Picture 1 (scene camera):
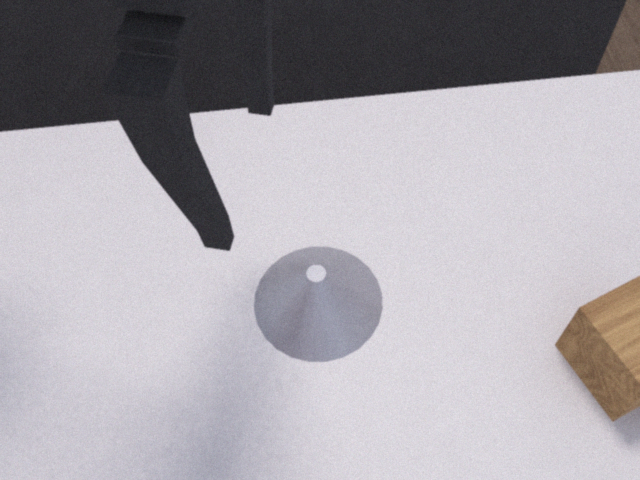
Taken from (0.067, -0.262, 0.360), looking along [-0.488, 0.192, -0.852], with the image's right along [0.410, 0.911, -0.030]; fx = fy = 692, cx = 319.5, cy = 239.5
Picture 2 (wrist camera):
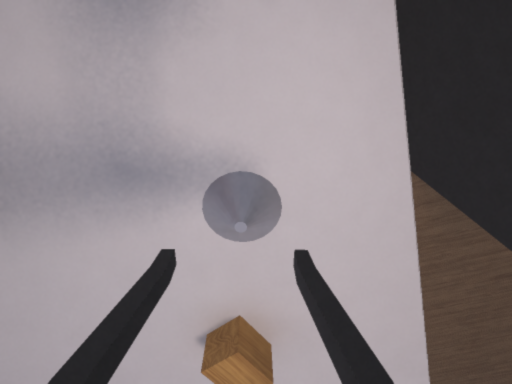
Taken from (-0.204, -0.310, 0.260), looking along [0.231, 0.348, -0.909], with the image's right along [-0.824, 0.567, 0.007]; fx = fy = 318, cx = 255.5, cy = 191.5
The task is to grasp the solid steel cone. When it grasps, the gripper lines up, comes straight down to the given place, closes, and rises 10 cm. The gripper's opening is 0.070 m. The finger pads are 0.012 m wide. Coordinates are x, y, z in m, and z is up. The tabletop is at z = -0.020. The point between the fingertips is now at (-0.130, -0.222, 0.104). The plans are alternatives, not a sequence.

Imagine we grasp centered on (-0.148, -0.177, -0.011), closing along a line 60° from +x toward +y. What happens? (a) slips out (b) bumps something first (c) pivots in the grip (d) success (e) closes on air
e

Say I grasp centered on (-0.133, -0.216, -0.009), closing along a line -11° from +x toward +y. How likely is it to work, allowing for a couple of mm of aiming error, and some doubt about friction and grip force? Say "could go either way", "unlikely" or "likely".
unlikely

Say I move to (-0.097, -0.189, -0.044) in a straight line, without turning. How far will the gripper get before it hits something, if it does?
About 0.119 m

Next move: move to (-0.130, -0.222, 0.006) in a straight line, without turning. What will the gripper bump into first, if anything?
Nothing
